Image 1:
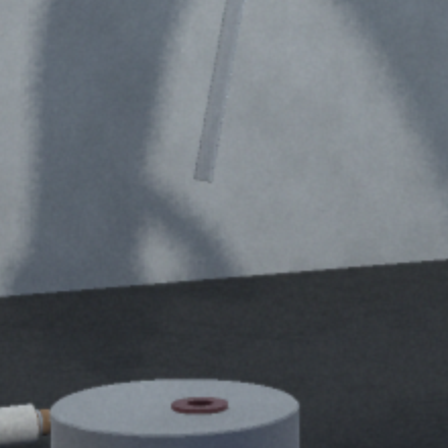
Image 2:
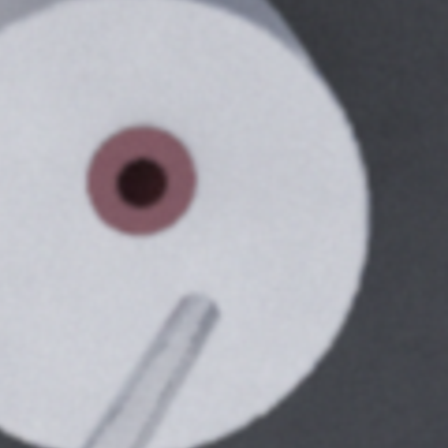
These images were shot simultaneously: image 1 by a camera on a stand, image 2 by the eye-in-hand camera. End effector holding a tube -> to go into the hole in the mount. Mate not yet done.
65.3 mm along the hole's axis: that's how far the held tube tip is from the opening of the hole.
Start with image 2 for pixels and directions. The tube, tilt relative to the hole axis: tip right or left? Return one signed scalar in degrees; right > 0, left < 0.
12
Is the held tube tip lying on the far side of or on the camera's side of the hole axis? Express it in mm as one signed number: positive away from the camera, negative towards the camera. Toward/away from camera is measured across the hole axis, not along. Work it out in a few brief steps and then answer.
Image 2: tip at (196, 314), hole at (141, 183)
Image 1: tip at (202, 179), hole at (199, 403)
Let g be the gap along the axis, d the offset away from image 2's camera, and s the offset to the right in image 2
s ≈ 2.1 mm
In image 2 it looks 16.8 mm out along the axis: 0.29 g + 0.96 d - 0.01 s = 16.8
In image 1 it looks 63.2 mm out along the axis: 0.98 g + 0.03 d - 0.22 s = 63.2
Solving: g = 65.0 mm, d = -2.1 mm
So: -2.1
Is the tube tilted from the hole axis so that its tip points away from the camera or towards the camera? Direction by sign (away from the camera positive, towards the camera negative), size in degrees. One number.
10
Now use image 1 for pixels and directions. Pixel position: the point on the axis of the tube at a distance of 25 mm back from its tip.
(218, 94)
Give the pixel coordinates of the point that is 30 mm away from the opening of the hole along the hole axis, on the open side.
(198, 301)
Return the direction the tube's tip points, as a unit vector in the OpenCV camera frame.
[-0.18, 0.98, -0.07]
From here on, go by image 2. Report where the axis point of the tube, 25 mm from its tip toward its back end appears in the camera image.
(163, 367)
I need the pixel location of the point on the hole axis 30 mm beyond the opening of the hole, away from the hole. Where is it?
(159, 244)
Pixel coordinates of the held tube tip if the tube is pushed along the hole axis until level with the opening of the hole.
(152, 166)
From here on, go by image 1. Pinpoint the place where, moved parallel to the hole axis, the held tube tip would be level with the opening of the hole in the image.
(205, 404)
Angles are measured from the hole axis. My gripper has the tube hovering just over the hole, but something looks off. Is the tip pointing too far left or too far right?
Too far left.
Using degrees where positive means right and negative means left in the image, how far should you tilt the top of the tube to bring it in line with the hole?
-11°
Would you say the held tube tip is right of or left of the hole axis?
right
